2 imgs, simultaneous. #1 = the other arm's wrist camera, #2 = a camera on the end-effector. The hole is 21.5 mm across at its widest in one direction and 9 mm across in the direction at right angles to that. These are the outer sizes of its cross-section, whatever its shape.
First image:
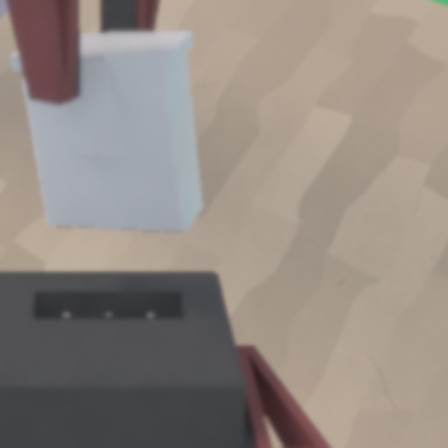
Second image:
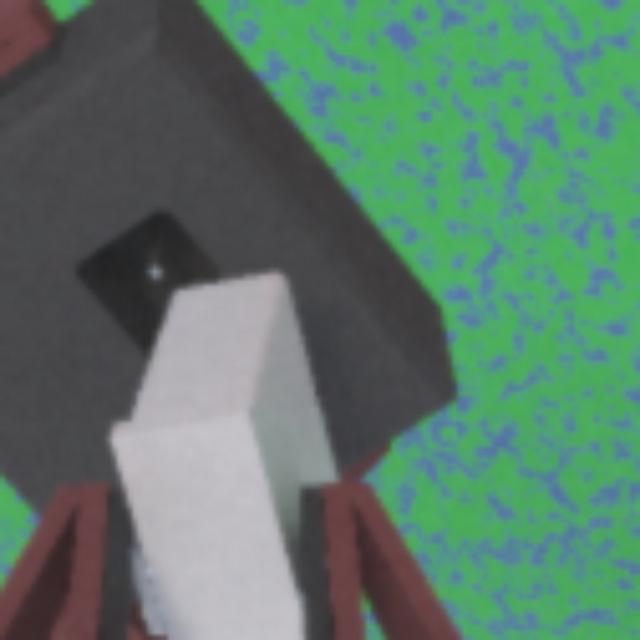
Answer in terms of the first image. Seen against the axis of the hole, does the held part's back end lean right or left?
left

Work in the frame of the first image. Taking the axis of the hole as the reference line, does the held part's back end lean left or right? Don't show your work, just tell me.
left

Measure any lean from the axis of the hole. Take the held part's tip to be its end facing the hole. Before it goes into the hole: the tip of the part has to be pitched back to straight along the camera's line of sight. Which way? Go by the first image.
Toward the lens

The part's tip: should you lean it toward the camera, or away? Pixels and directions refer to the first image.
toward

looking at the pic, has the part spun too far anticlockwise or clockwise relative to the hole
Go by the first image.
clockwise

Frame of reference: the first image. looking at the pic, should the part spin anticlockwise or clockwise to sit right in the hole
anticlockwise

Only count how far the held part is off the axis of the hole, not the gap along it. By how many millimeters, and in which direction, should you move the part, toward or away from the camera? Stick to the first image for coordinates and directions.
3.8 mm toward the camera

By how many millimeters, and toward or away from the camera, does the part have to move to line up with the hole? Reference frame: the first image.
3.8 mm toward the camera.

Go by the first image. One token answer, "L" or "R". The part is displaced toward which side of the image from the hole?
R

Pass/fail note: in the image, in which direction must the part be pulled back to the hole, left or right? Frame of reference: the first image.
Left

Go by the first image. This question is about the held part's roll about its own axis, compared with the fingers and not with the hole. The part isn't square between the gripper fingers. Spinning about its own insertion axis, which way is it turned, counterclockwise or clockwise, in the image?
counterclockwise
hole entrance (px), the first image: (108, 304)
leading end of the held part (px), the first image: (124, 217)
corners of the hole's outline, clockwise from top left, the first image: (34, 290), (181, 290), (186, 319), (31, 319)
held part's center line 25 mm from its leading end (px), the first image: (101, 47)
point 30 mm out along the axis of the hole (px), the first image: (110, 101)
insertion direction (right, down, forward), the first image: [0.00, 0.92, 0.38]
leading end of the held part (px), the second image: (261, 409)
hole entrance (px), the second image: (201, 337)
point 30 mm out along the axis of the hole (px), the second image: (204, 550)
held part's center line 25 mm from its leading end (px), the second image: (223, 577)
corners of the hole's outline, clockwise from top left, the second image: (70, 268), (164, 204), (329, 403), (236, 462)
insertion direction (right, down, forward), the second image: [0.01, -0.44, 0.90]
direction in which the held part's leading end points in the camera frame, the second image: [0.13, -0.36, 0.92]
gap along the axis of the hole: 12.0 mm
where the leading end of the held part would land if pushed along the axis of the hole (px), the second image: (257, 332)
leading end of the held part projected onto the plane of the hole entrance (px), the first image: (123, 293)

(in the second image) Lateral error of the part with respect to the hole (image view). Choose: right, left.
Right

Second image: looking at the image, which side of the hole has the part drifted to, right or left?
right
